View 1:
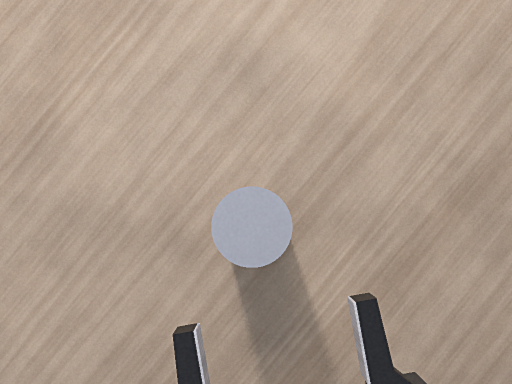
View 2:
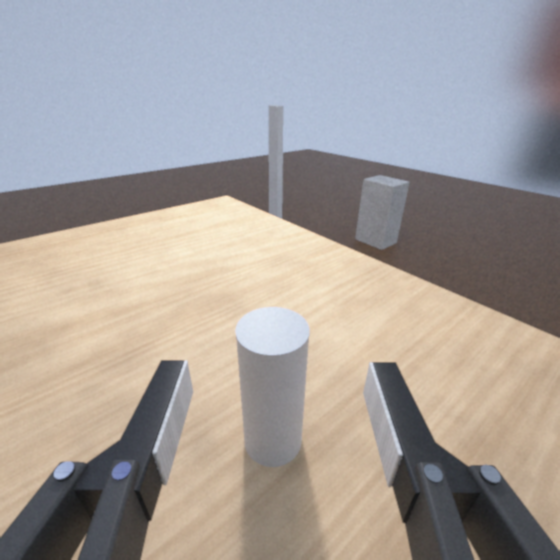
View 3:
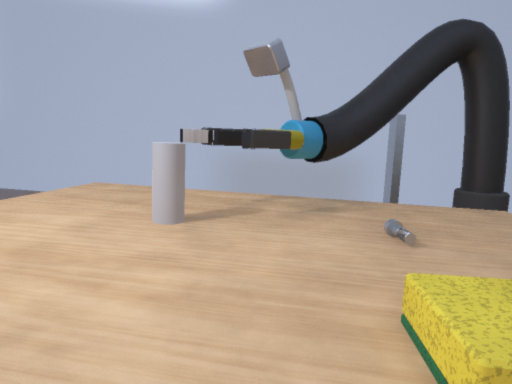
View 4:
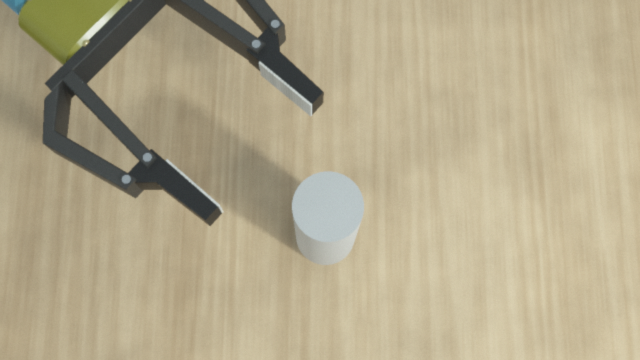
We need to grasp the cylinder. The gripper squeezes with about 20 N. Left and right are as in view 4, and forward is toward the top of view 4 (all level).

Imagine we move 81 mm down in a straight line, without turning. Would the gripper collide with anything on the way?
Yes
